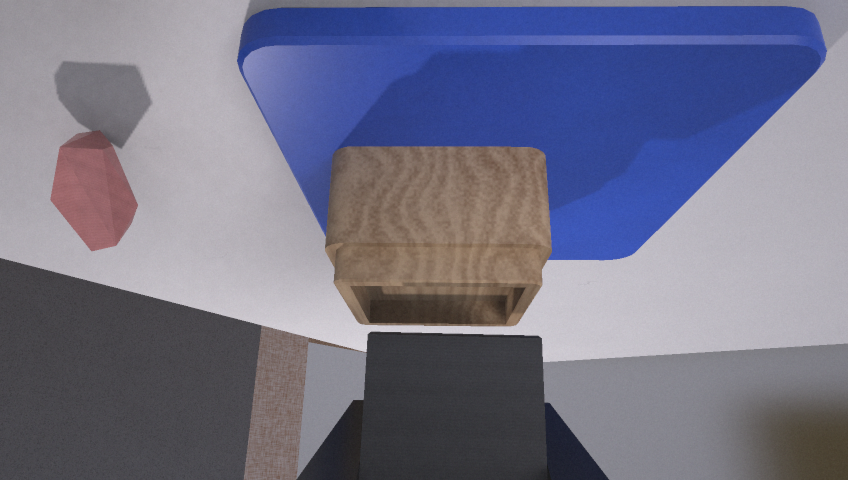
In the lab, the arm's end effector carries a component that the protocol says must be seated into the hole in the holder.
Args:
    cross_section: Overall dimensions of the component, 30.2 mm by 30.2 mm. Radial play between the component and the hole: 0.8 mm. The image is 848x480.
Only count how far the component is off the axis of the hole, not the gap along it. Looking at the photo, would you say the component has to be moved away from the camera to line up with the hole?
Yes
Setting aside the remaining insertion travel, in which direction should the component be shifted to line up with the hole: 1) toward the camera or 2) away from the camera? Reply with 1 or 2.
2
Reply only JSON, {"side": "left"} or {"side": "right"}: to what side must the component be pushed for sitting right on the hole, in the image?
{"side": "left"}
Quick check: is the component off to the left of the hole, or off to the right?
It's off to the right.
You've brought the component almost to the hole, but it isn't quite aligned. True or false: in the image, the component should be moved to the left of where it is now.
True
